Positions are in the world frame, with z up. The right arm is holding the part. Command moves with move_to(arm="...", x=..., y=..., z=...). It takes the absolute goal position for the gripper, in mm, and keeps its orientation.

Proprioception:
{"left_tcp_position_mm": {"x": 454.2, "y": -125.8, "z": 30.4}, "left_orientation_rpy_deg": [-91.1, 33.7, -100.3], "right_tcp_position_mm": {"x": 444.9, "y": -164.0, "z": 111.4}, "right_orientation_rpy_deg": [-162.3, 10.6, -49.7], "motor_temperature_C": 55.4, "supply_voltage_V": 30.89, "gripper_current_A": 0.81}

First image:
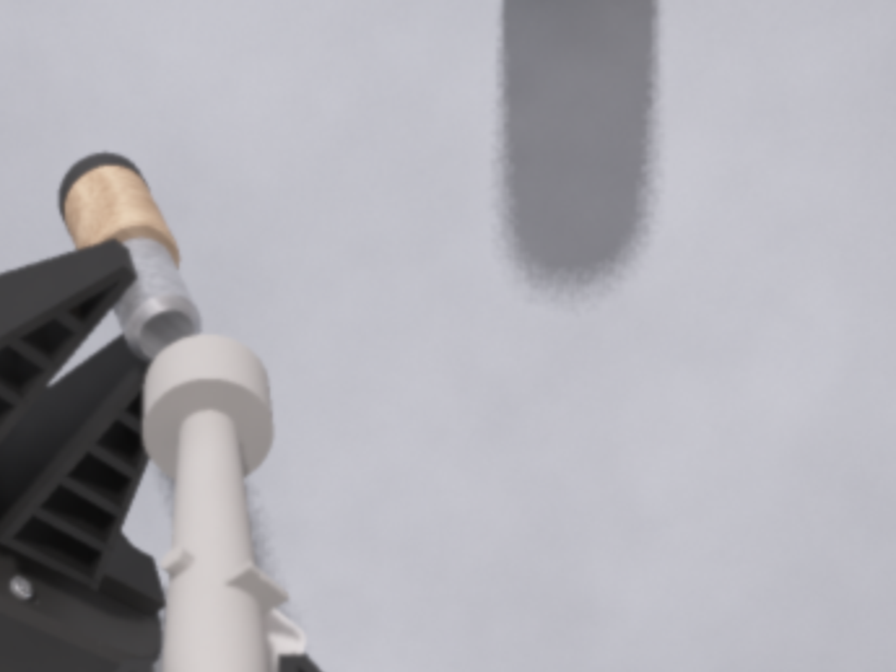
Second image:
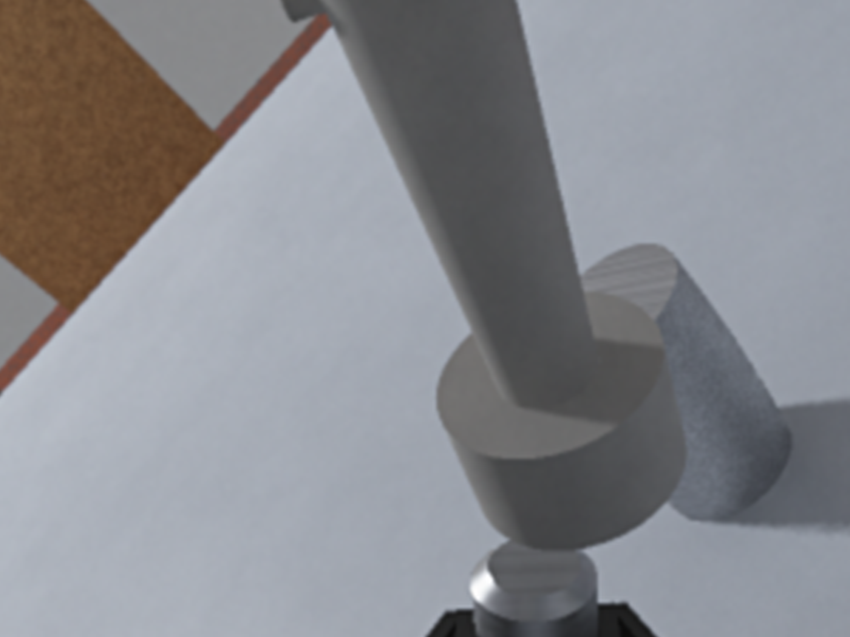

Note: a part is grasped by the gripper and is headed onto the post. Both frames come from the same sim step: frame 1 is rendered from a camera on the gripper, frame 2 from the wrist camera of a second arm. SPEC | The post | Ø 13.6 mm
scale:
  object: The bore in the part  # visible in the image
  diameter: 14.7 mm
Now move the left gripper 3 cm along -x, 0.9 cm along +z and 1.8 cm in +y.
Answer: move_to(arm="left", x=424.2, y=-107.8, z=39.4)
